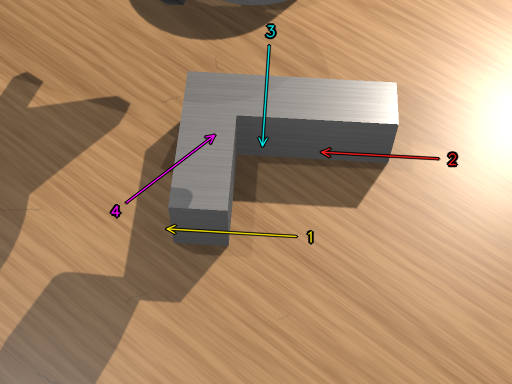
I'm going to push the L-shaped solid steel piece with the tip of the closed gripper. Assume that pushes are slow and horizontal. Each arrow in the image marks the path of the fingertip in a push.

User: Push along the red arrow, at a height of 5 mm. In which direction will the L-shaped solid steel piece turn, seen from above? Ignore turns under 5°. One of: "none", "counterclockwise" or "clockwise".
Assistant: none
